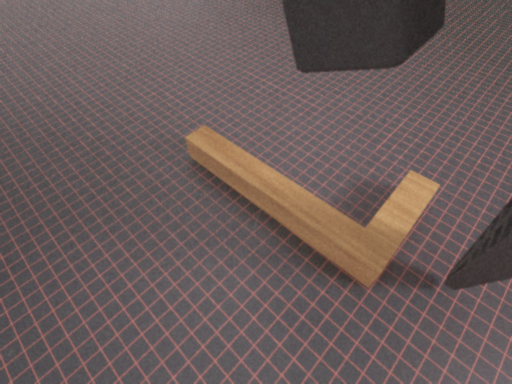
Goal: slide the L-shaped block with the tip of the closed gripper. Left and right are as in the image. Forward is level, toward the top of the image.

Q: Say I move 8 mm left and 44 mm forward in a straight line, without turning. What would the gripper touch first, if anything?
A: The L-shaped block
